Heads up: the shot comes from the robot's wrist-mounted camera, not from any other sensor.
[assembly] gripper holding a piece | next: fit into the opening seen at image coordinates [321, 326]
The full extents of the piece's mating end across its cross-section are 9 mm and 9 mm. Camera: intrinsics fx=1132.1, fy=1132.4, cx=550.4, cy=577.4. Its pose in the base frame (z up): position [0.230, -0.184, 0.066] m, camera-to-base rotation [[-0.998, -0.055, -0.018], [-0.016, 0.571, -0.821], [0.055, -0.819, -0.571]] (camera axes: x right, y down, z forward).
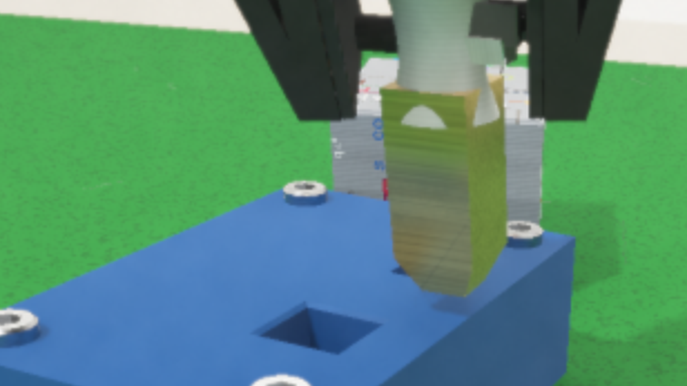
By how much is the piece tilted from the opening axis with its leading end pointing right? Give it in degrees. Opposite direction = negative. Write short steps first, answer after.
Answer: Leading end at (453, 285)
20 mm back along its center line: (443, 88)
If it were straight, that would be at (454, 87)
The difference has a component of 11.9 px left
At about 10.28 px/mm, that's 11.9 / 10.28 = 1.2 mm
Its upper end leans asin(1.2 / 20) = 3° that way, so its leading end points right
So: 3
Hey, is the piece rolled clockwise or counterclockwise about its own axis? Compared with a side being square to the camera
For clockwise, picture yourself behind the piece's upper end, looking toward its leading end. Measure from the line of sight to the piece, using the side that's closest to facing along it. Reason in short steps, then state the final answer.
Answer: Across its leading end, its midline runs from (432, 282) to (474, 289)
Square to the camera, that would run from (430, 286) to (476, 284)
So it's rolled about 27° clockwise
So: Clockwise
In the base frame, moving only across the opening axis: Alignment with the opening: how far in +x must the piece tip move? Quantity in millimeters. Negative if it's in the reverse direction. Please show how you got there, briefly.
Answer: Move right ≈ -14.0 mm, along [-0.99, -0.14, 0.00]
Move away from the camera ≈ -4.3 mm, along [0.14, -0.99, 0.00]
x: -14.0 × -0.99 + -4.3 × 0.14 = 13.3 mm
So: 13.3
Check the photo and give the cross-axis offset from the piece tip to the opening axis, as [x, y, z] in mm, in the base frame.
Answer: [13.3, 6.2, 0.0]
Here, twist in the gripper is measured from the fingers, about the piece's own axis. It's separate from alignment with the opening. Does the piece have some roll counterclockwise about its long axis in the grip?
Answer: No
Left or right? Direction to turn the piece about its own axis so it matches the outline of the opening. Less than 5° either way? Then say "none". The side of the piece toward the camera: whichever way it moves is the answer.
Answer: none
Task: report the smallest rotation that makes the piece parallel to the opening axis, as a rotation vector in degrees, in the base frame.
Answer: [1, -3, 0]
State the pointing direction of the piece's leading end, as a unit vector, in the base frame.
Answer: [-0.05, -0.03, -1.00]
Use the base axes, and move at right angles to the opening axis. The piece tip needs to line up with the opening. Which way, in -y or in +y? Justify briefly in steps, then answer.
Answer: Move right ≈ -14.0 mm, along [-0.99, -0.14, 0.00]
Move away from the camera ≈ -4.3 mm, along [0.14, -0.99, 0.00]
y: -14.0 × -0.14 + -4.3 × -0.99 = 6.2 mm
So: +y
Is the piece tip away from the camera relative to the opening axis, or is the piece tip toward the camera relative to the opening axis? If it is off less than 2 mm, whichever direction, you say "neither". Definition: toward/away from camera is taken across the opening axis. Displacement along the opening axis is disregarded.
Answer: Away
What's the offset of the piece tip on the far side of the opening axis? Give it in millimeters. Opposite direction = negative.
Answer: 4.3
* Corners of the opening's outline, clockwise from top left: (255, 333), (307, 302), (384, 320), (336, 352)
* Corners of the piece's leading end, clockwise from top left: (422, 290), (442, 274), (484, 280), (464, 297)
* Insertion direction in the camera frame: [-0.06, 0.82, 0.57]
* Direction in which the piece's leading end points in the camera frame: [0.00, 0.81, 0.59]
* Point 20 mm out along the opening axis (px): (308, 126)
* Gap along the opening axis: 2.9 mm
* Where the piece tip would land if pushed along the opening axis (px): (453, 311)
